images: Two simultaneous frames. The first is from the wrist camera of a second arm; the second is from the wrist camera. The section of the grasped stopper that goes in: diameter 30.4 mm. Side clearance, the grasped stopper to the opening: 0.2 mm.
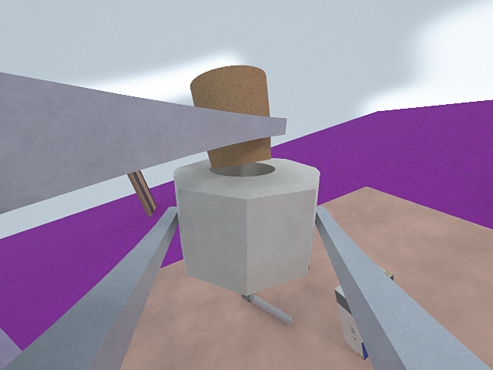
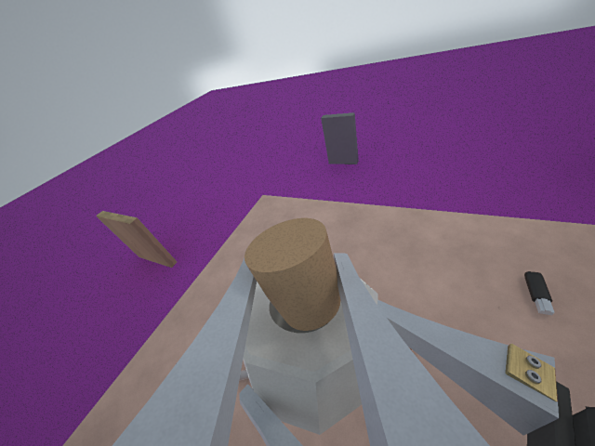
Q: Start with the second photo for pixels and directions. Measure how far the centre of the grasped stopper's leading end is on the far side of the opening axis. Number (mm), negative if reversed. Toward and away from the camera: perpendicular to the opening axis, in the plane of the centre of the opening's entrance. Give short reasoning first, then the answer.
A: The second photo: leading end at (311, 303), opening at (302, 303)
The first photo: leading end at (241, 163), opening at (242, 168)
Let g be the gap along the axis, d the offset away from the second photo's camera, and s the offset to the right in the second photo
s ≈ 3.8 mm
In the second photo it looks -0.5 mm out along the axis: 0.68 g + 0.73 d - 0.02 s = -0.5
In the first photo it looks 2.0 mm out along the axis: 0.98 g + 0.15 d - 0.17 s = 2.0
Solving: g = 3.3 mm, d = -3.6 mm
=> -3.6

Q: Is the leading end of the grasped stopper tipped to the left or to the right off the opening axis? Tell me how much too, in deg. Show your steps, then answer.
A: Leading end at (311, 303)
30 mm back along its center line: (288, 250)
If it were straight, that would be at (306, 246)
The difference has a component of 18.7 px to the left
At about 2.63 px/mm, that's 18.7 / 2.63 = 7.1 mm
Its back end leans asin(7.1 / 30) = 14° that way, so its leading end points to the right
=> 14° right

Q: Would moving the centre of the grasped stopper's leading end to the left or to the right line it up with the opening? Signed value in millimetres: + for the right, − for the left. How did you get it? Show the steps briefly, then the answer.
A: Leading end at (311, 303), opening at (302, 303)
Gap along the axis ≈ 3.2 mm
Pushed straight in, it lands at (311, 308)
Its miss has a component of 8.4 px to the right
Scale that way ≈ 2.22 px/mm
Offset = 8.4 / 2.22 = 3.8 mm
=> -3.8

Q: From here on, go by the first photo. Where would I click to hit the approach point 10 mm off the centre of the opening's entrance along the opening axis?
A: (242, 146)

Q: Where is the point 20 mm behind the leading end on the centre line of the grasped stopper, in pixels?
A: (234, 117)

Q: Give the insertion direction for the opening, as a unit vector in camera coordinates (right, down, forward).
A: [0.00, 0.96, 0.28]

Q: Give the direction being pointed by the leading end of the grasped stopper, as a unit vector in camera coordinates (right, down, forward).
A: [0.16, 0.98, 0.10]

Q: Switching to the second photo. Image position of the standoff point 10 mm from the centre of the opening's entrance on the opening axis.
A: (301, 286)

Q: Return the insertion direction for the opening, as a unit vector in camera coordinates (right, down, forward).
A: [0.08, 0.89, 0.45]

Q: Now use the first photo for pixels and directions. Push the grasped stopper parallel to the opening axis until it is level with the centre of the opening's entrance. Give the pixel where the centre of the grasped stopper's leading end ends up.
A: (241, 170)
